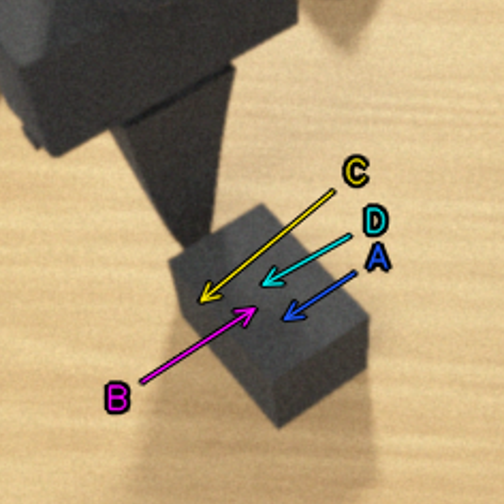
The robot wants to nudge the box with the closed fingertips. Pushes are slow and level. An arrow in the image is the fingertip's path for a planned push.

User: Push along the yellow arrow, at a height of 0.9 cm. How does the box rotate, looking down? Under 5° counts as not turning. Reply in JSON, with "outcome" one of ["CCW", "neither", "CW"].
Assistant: {"outcome": "CCW"}
